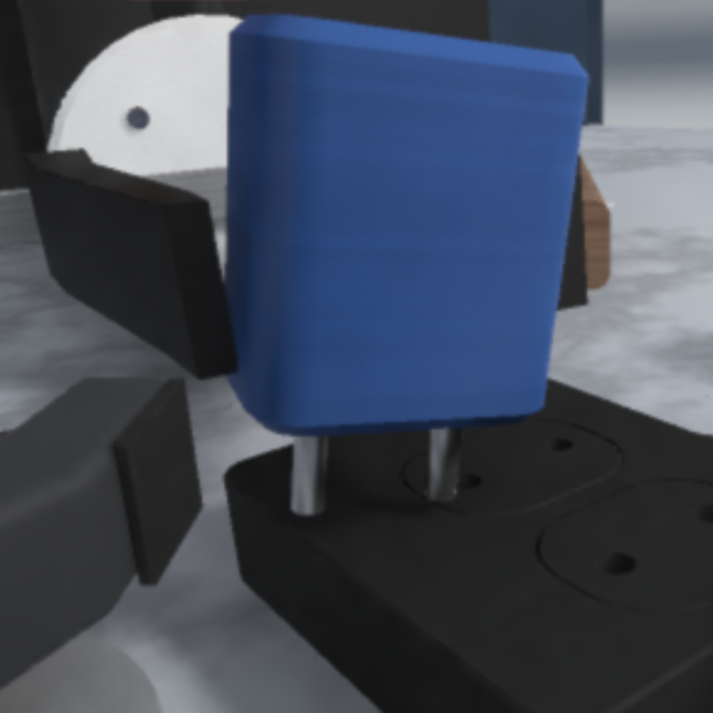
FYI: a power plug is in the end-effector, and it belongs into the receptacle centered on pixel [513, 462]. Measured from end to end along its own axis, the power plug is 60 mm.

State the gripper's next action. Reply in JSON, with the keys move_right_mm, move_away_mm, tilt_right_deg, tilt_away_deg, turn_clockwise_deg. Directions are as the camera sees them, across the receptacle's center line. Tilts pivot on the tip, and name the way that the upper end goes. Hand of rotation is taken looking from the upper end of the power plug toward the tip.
{"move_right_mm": 20.6, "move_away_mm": 17.9, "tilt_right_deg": -9, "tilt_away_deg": -2, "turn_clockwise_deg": -14}

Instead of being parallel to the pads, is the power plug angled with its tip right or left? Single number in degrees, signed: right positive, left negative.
-10

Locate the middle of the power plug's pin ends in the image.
(375, 504)

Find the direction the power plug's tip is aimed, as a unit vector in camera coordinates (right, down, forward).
[-0.12, 0.94, 0.33]

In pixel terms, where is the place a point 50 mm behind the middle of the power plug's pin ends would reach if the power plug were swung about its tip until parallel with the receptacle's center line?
(337, 127)

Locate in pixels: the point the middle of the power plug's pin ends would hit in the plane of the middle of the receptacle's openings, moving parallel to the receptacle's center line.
(378, 528)

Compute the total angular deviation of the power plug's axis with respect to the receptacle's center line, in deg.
9°
